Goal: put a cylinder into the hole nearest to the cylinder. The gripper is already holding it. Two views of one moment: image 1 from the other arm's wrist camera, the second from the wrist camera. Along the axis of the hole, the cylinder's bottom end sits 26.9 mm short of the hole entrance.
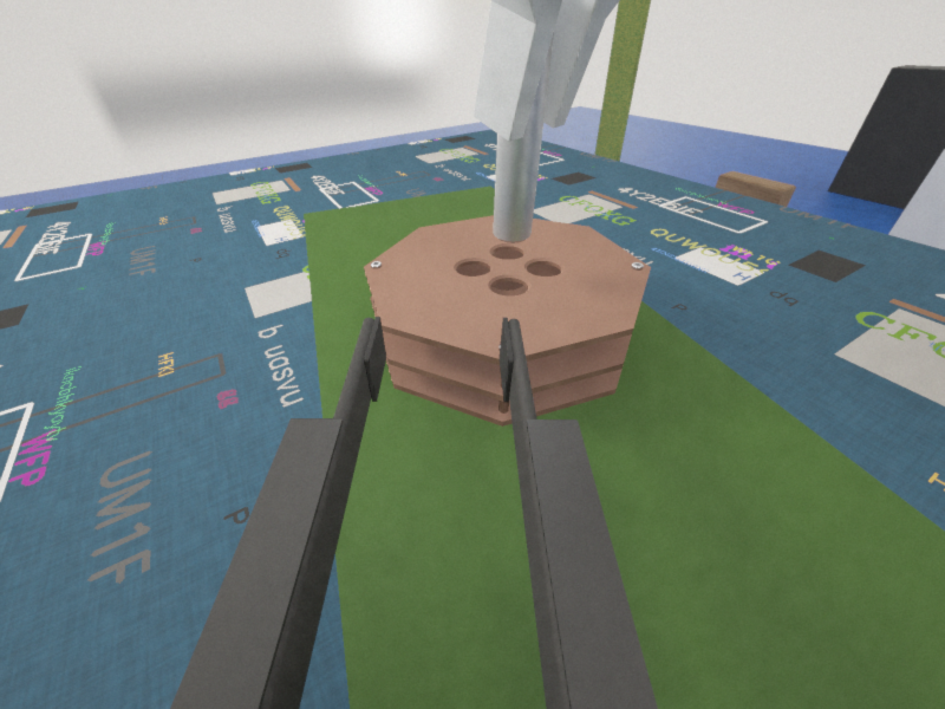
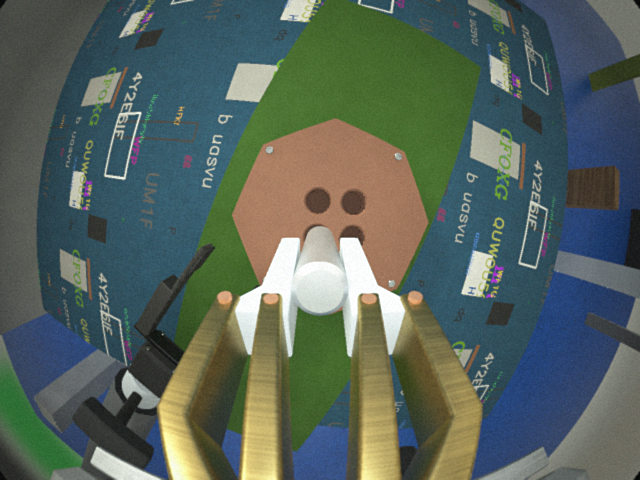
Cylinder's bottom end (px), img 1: [511, 236]
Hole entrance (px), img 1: [509, 284]
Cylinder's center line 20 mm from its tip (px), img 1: [514, 197]
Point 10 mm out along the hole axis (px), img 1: [510, 268]
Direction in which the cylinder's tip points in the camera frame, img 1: [0.00, 0.74, 0.67]
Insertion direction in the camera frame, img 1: [0.03, 0.78, 0.63]
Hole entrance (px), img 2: [316, 237]
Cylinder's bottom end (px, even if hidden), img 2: [319, 239]
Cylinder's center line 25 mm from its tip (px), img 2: [319, 246]
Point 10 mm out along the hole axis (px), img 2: [316, 238]
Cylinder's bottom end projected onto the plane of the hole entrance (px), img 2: [319, 235]
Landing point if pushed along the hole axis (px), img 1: [509, 282]
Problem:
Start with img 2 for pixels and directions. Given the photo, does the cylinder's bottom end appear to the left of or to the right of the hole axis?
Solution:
Right
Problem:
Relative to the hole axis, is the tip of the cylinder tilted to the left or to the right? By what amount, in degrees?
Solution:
1° right
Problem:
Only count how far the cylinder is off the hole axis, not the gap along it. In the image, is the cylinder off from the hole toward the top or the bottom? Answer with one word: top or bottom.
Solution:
top
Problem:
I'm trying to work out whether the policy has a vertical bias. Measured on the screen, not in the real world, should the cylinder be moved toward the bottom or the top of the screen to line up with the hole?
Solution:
Bottom
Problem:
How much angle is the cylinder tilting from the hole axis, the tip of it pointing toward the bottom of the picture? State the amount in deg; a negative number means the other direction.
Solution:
-3
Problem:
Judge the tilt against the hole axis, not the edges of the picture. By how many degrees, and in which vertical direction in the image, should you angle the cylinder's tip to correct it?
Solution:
3° down
